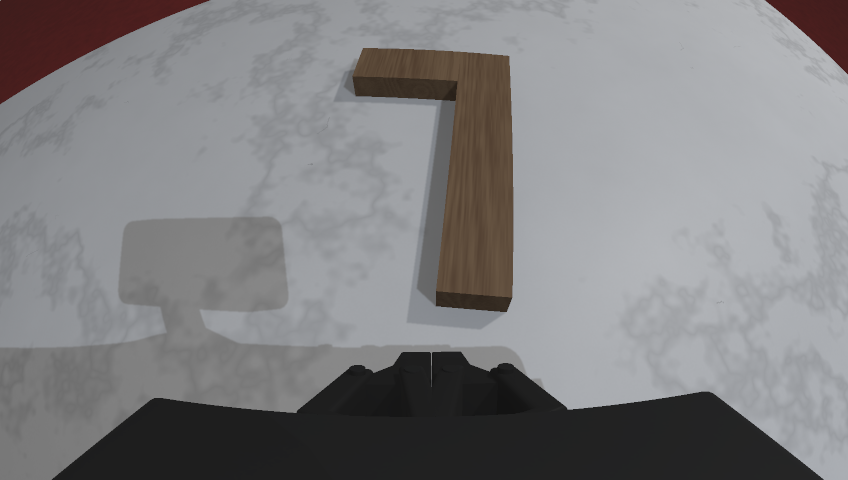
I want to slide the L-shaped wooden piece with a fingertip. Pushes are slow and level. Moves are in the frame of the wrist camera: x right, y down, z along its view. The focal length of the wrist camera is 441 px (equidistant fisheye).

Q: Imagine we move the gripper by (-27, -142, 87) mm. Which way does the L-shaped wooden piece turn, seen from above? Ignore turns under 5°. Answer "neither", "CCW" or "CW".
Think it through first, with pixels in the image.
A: The push goes from (431, 375) to (378, 58).
In the image, it goes mostly up.
The center of mass is at (458, 128).
The push's line passes left of the center of mass.
Pushing up, left of the center of mass, turns it clockwise.
Answer: CW
